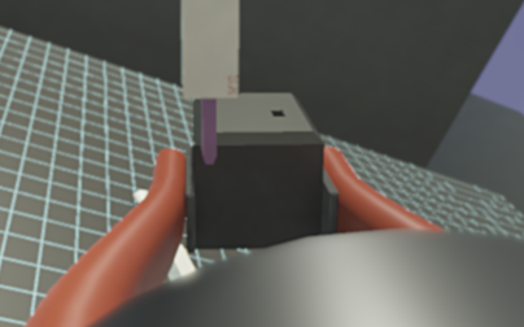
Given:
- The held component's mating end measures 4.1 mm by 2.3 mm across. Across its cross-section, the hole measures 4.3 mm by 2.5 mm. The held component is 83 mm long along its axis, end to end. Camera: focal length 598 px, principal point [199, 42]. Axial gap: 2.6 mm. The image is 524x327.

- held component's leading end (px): [209, 161]
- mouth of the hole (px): [278, 113]
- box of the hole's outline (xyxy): [271, 110, 285, 116]
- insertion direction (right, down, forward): [0.00, 0.98, 0.20]
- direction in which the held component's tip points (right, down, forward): [0.00, 0.98, 0.20]
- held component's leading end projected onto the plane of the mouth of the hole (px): [209, 175]
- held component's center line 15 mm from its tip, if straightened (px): [208, 73]

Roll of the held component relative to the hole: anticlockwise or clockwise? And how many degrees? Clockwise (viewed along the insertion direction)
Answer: 1.7° anticlockwise

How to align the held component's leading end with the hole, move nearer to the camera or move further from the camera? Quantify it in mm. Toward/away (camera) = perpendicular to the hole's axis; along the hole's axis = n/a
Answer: 33.9 mm further

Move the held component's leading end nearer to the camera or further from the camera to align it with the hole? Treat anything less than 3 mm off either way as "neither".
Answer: further

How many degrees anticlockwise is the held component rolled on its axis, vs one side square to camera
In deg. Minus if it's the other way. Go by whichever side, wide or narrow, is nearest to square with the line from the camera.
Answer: 3.5
